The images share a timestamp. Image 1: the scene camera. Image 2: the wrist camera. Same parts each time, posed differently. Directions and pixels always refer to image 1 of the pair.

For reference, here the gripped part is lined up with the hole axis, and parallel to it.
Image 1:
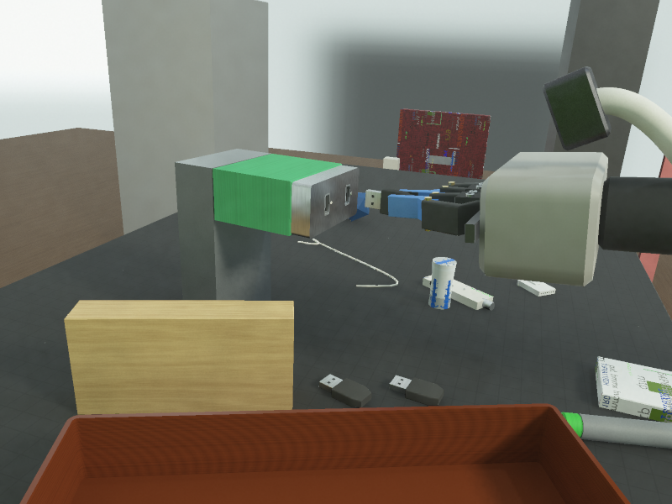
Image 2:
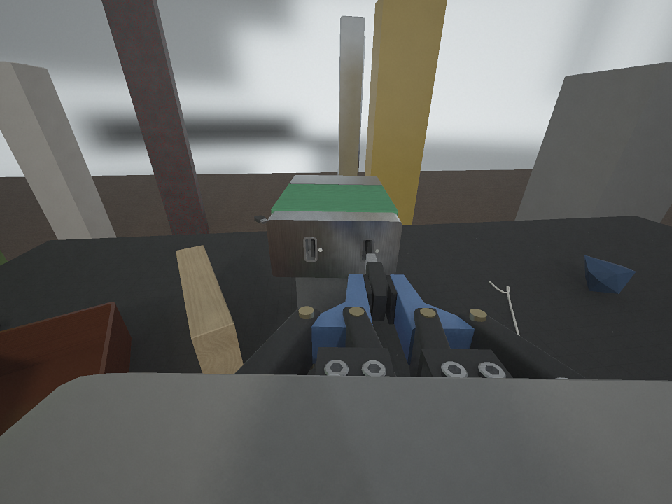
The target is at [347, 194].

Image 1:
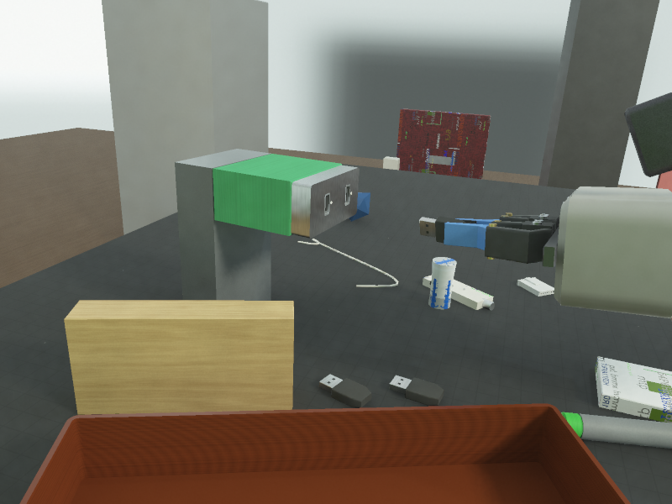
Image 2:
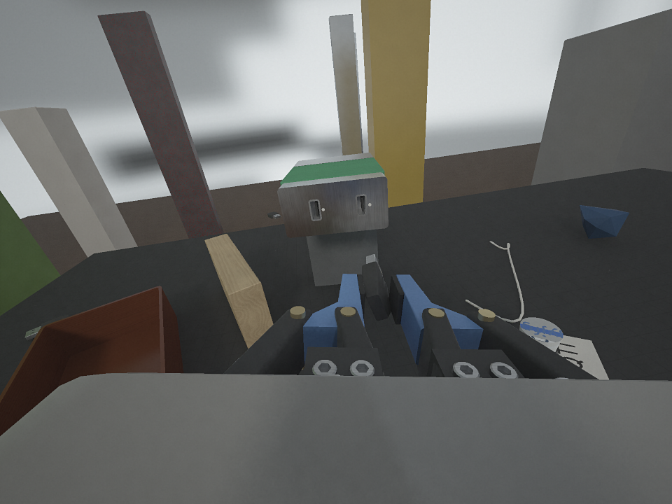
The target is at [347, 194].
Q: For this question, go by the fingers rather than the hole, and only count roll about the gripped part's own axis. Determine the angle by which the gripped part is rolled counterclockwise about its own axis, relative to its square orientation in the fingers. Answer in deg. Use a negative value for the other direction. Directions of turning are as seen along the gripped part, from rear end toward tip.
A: +24.3

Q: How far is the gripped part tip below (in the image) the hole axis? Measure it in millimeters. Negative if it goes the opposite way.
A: +12.3

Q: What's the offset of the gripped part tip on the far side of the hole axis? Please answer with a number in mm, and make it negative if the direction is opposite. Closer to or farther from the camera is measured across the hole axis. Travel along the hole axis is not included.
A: +4.8

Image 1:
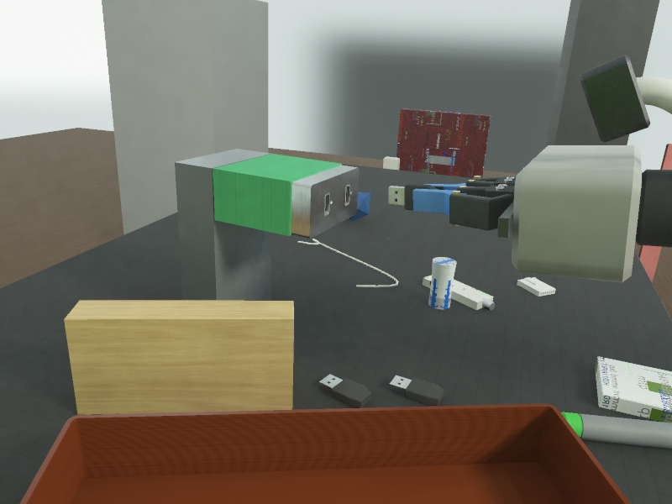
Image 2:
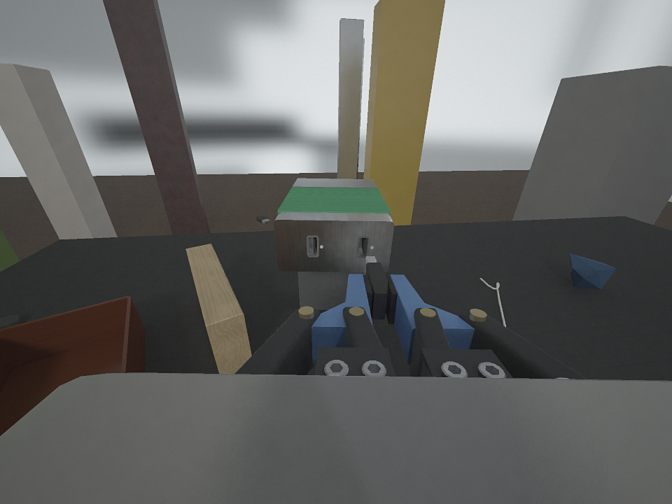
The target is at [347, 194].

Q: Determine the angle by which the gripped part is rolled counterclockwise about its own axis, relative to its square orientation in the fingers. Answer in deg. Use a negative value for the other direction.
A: 0.0

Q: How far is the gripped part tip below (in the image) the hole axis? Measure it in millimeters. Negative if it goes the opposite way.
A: -4.8

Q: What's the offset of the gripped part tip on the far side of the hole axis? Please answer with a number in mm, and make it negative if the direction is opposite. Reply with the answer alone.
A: -1.1

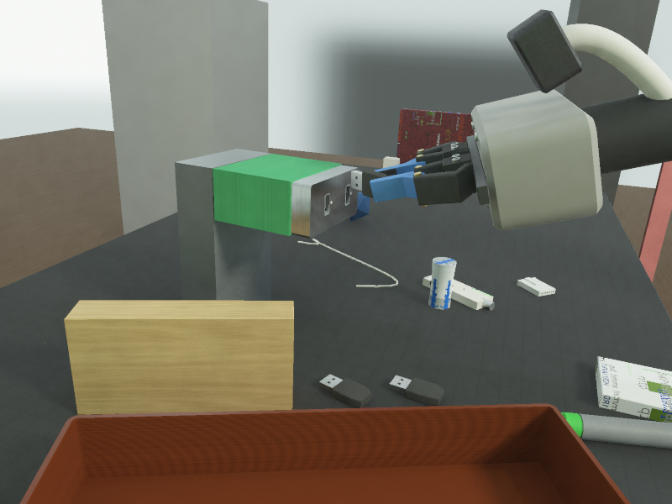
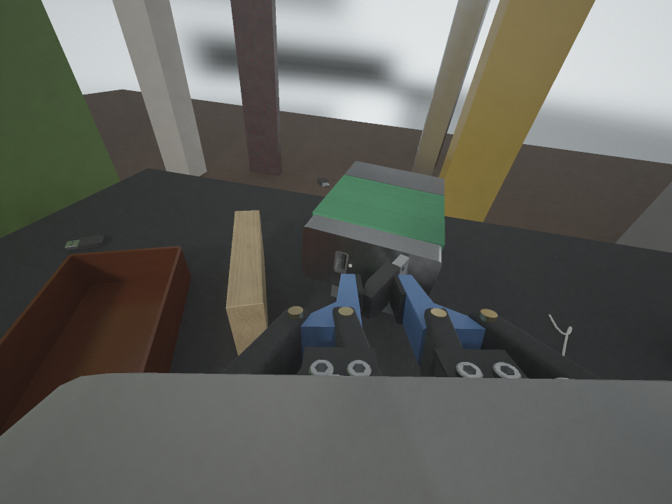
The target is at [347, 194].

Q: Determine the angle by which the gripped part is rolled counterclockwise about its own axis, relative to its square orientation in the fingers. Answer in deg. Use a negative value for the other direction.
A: +0.5

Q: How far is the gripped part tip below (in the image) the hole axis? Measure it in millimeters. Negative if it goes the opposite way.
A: -11.6

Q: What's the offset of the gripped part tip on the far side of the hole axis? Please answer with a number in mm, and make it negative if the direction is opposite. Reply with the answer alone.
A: -2.7
